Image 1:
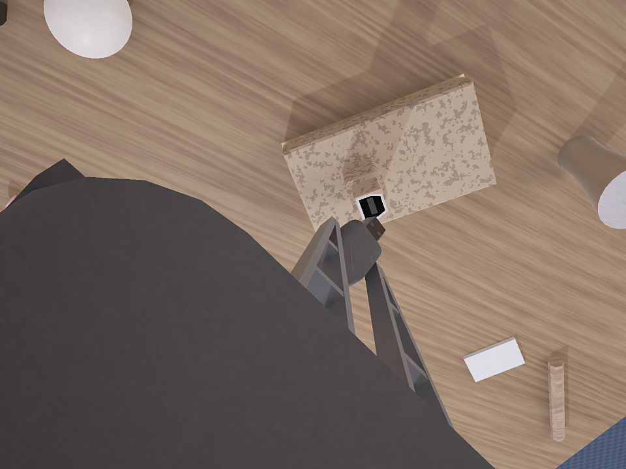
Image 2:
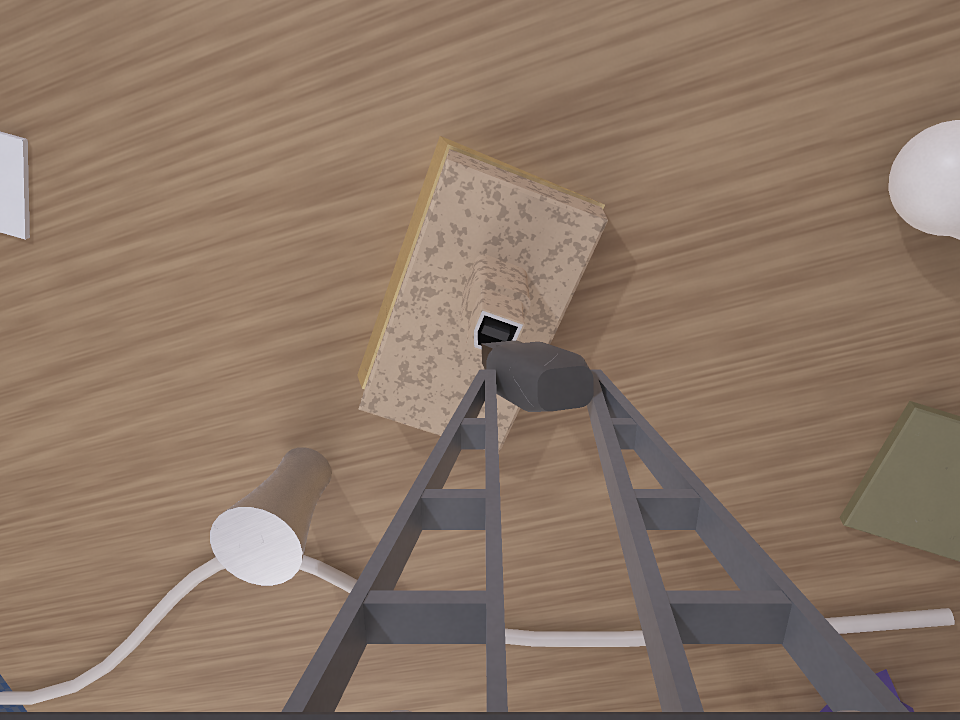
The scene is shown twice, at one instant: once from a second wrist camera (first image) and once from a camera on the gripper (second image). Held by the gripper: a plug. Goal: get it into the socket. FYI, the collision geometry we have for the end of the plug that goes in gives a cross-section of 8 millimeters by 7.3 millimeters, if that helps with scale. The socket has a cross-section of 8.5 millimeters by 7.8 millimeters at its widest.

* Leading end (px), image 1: x=372, y=228
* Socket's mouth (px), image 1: x=372, y=206
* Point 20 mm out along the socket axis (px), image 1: x=380, y=230
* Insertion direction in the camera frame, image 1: [-0.02, -0.42, 0.91]
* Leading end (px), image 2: x=499, y=358
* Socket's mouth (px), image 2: x=495, y=334
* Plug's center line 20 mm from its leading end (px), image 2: x=534, y=374
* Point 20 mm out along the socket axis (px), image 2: x=495, y=375
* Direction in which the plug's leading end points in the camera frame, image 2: [-0.32, -0.14, 0.94]
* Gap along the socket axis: 16 mm
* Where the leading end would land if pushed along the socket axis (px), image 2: x=498, y=326
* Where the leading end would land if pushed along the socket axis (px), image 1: x=366, y=209

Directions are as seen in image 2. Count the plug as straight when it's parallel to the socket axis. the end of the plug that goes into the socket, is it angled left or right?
left

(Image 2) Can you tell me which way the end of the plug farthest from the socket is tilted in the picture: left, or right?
Right

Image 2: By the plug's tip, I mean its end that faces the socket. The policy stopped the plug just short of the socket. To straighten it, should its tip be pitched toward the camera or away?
Its tip should be pitched toward the camera.

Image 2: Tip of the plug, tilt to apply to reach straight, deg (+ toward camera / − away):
18°

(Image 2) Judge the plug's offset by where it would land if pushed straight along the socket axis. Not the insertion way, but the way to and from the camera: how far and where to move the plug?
2 mm farther from the camera

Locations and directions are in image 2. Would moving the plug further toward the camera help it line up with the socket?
No

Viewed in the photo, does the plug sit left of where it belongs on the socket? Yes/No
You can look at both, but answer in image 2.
No

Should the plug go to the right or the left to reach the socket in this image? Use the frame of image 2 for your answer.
The left

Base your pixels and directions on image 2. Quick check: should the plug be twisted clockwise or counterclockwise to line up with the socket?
clockwise

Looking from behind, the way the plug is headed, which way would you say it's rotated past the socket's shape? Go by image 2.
Counterclockwise.

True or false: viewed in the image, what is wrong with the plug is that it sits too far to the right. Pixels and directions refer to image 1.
False

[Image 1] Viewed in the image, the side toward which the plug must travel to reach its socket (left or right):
Right

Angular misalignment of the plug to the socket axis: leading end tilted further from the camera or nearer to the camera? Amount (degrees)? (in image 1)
Further, 12°

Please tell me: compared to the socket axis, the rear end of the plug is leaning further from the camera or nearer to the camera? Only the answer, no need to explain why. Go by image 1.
Nearer
